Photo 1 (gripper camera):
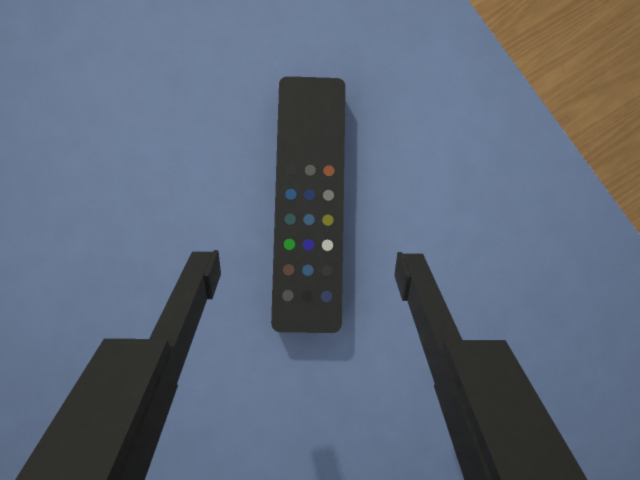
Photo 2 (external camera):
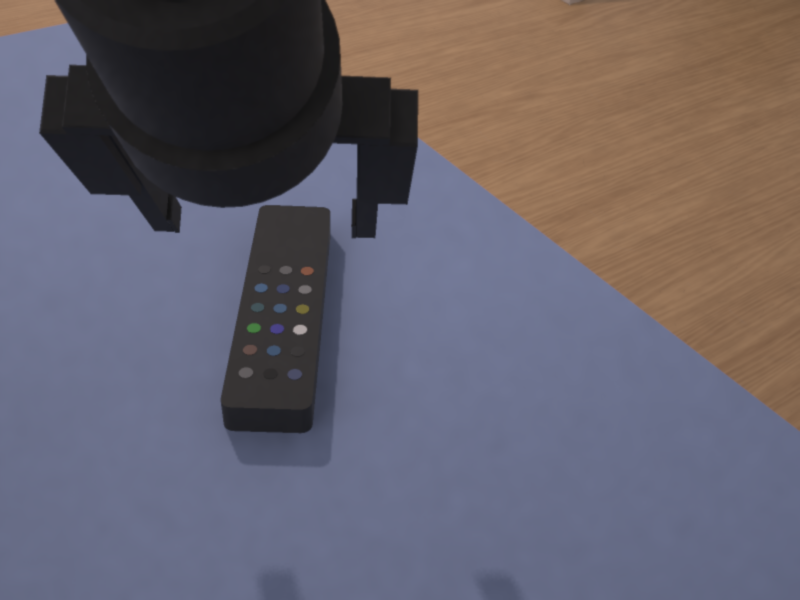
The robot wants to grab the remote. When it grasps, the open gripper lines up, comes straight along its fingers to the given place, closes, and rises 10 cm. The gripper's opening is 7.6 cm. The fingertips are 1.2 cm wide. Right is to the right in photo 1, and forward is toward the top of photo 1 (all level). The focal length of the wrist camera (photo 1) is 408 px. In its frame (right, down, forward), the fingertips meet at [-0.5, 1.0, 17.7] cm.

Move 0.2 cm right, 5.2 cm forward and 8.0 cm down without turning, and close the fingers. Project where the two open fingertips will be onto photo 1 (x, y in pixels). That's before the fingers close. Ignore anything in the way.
[252, 184] and [371, 186]

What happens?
It's held firmly, and lifts cleanly.

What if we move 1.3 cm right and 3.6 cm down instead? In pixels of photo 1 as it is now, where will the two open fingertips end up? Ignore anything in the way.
[259, 264] and [404, 266]
